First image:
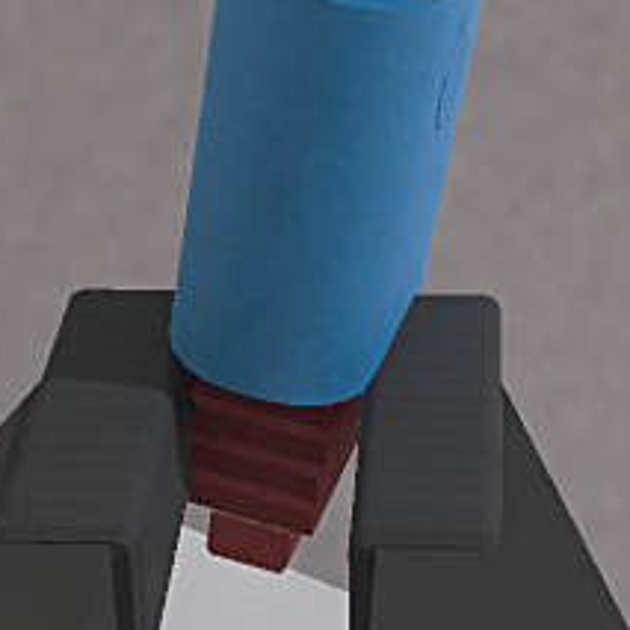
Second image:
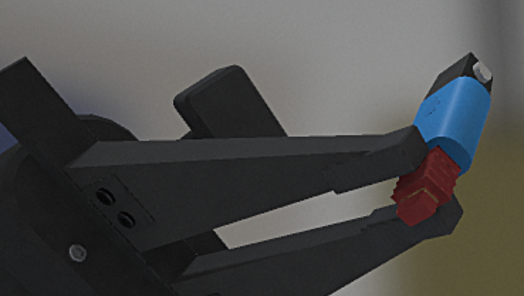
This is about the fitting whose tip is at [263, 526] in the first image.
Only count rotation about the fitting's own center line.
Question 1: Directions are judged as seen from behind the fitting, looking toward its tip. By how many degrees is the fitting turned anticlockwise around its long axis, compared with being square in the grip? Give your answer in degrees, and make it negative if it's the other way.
-12.0
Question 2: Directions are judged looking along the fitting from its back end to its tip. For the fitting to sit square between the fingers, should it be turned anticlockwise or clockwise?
anticlockwise
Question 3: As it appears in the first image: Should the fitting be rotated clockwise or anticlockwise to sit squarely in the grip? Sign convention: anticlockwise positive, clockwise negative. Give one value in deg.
12.0
